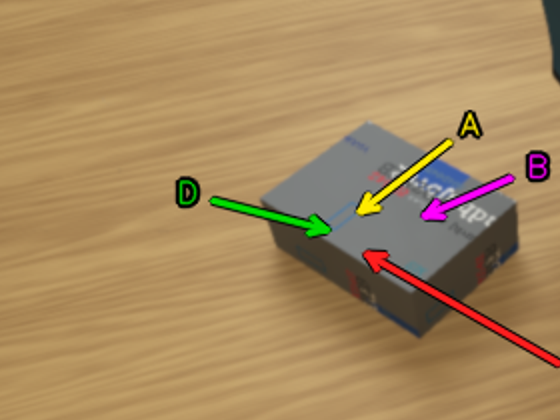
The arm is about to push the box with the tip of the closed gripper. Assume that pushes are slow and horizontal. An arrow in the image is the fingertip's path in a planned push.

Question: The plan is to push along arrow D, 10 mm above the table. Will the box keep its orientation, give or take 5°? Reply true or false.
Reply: false
